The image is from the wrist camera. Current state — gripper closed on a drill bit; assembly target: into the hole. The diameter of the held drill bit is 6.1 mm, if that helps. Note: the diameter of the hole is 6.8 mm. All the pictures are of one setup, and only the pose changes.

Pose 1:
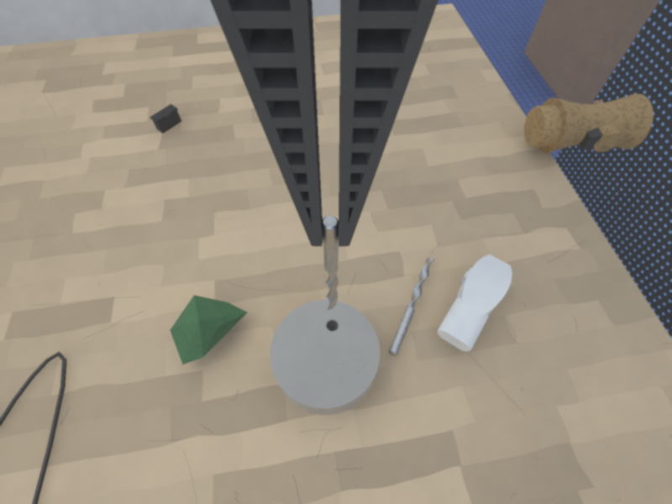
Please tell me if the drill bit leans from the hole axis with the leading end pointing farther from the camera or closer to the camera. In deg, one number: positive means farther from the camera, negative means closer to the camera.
0

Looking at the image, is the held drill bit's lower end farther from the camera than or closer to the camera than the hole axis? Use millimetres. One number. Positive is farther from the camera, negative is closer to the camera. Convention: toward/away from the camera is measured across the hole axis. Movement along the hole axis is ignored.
0.0

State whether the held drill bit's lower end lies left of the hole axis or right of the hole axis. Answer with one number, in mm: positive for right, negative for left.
0.0

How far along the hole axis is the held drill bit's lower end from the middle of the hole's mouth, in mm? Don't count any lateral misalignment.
28.2 mm

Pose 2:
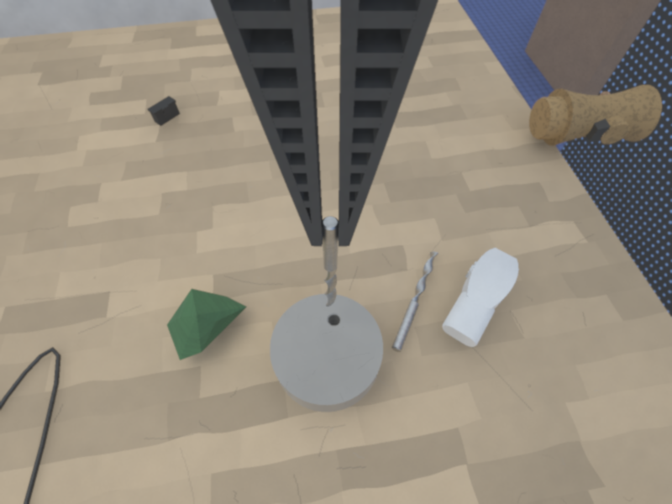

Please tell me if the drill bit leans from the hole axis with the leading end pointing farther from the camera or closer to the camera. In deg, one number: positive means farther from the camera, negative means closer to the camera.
2

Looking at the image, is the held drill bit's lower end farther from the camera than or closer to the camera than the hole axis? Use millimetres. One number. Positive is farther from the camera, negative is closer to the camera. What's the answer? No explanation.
1.4

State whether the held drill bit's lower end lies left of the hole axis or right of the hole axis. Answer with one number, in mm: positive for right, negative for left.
-1.9

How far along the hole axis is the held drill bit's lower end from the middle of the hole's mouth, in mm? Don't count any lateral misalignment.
20.3 mm

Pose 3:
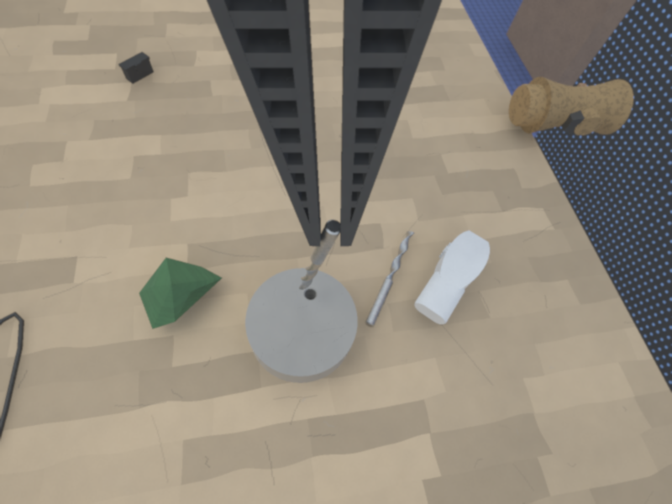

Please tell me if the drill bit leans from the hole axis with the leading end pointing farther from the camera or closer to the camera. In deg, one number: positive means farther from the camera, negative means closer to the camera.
6

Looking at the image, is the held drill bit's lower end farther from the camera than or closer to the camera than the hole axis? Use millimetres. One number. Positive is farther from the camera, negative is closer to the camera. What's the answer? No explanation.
-2.3

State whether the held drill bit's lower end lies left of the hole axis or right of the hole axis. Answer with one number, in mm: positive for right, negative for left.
-4.1

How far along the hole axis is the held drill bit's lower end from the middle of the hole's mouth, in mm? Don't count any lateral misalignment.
17.1 mm

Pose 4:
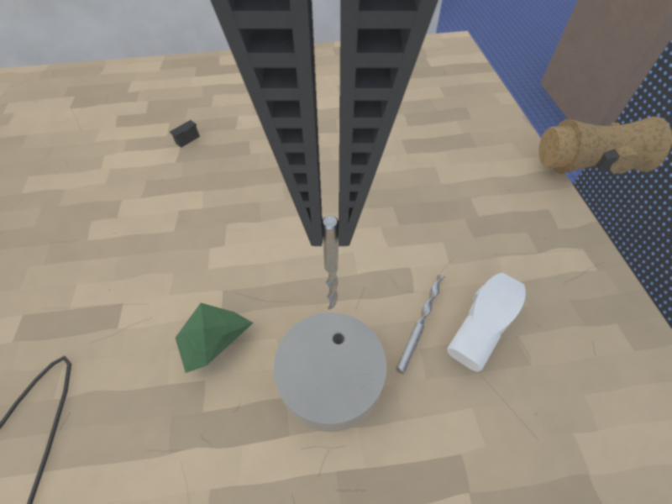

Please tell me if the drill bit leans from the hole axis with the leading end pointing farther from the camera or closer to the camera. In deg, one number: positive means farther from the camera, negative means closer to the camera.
4

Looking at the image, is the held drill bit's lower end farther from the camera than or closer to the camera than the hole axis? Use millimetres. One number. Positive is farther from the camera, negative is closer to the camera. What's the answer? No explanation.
6.5

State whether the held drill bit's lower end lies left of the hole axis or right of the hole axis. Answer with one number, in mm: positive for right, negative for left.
-3.0

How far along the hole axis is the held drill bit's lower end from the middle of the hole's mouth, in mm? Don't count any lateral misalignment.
27.9 mm

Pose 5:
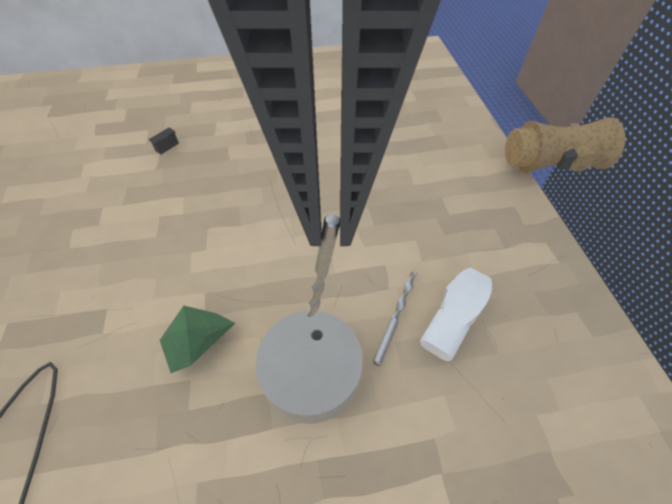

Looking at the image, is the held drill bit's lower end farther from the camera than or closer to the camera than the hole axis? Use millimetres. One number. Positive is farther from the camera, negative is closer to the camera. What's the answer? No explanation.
-4.5

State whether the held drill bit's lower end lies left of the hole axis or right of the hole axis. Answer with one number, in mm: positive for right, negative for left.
-1.5

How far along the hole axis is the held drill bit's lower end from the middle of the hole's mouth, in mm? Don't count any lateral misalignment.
38.4 mm

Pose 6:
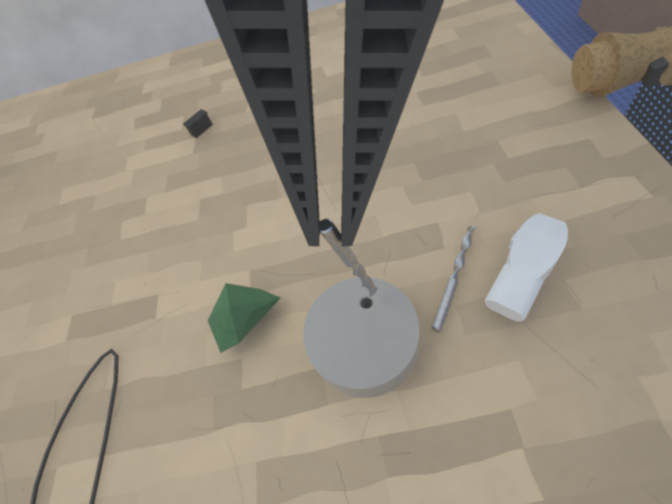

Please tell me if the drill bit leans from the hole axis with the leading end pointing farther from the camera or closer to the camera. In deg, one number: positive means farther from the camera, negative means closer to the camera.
5

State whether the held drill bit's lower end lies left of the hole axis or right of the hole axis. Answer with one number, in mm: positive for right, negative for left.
5.0

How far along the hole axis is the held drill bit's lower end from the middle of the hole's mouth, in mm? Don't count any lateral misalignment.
12.1 mm

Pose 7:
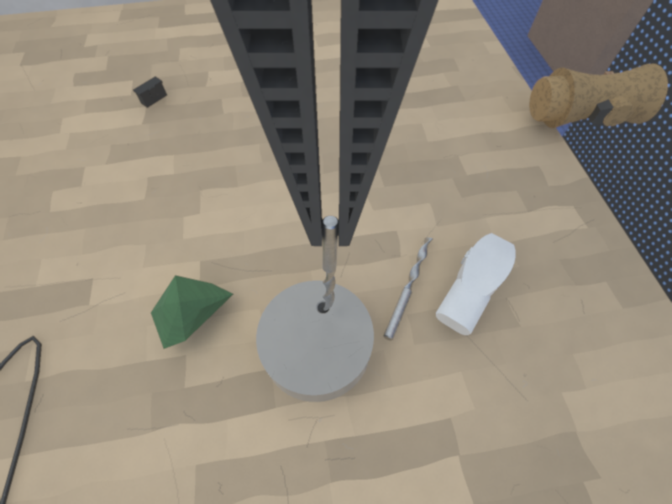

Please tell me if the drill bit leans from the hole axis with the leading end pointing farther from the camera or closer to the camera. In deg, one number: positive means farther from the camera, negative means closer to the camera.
-2

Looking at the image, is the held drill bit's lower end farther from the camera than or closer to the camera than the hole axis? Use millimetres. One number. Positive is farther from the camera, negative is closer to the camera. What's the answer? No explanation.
-3.5

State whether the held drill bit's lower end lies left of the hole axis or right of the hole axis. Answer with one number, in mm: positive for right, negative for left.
2.6

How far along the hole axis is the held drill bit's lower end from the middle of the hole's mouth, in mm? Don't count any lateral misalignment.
9.6 mm

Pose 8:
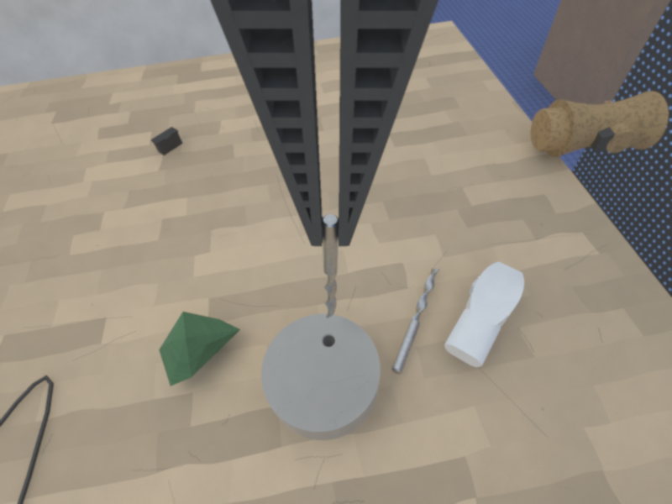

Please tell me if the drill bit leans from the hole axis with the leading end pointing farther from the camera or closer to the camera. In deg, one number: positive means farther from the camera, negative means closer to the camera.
1

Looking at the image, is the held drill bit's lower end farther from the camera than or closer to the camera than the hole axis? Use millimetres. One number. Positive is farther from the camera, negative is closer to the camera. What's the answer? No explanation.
6.3

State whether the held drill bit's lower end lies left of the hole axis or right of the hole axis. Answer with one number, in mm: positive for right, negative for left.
3.1

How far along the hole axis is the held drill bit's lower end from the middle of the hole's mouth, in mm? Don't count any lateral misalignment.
17.9 mm
